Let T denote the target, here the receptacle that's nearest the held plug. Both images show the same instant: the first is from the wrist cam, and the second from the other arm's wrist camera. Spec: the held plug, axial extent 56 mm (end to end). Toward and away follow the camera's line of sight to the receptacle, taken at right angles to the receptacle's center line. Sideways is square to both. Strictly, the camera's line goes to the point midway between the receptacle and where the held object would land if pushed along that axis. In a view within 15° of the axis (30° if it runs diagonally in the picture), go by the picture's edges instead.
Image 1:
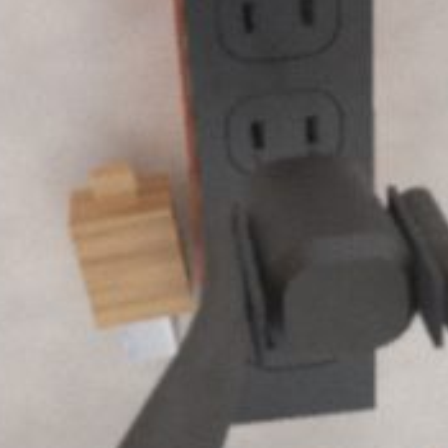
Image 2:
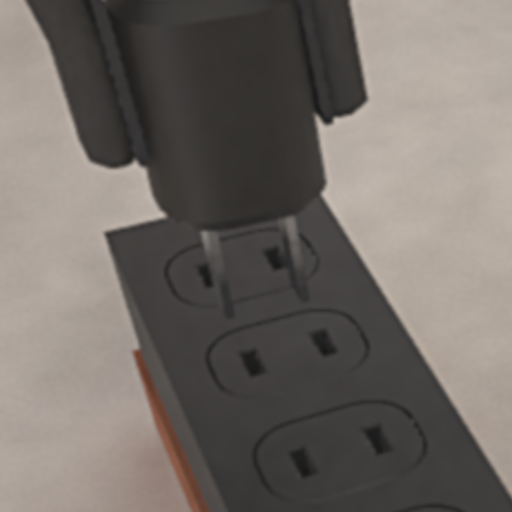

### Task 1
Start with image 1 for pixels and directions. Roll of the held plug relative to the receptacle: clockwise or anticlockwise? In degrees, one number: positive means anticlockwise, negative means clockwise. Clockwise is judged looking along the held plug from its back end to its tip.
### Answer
0
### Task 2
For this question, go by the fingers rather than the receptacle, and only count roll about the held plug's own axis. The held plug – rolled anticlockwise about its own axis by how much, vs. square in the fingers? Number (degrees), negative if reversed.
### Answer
0
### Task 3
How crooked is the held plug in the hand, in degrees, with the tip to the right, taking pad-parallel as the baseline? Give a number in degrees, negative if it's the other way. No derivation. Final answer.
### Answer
-2
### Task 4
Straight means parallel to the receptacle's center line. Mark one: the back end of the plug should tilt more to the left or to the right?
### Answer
left
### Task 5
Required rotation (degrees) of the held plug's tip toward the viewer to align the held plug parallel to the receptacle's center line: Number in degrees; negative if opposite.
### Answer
5
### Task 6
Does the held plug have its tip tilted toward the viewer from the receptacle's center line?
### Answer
No
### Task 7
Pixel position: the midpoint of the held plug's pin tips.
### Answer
[283, 162]
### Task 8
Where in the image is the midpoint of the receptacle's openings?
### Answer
[284, 133]
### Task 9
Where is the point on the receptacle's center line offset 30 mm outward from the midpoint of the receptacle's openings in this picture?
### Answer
[307, 207]
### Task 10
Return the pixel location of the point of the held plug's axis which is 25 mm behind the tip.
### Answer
[307, 217]
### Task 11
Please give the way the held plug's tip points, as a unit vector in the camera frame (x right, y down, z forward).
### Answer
[-0.10, -0.31, 0.95]
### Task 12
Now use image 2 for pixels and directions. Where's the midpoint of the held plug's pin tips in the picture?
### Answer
[264, 302]
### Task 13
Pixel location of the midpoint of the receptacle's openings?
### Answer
[288, 352]
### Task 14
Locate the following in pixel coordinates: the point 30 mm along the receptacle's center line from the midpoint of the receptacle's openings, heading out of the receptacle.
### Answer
[253, 206]
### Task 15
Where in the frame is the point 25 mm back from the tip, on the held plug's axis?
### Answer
[235, 166]
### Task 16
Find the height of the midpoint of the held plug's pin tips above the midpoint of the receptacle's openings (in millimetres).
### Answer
11.6
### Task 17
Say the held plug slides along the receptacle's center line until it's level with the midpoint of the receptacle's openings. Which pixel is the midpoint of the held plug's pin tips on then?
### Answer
[277, 356]
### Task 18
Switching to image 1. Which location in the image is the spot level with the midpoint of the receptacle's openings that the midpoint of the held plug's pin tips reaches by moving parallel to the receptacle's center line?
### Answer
[275, 135]
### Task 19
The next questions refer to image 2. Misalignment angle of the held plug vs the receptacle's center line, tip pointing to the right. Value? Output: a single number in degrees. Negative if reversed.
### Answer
-1
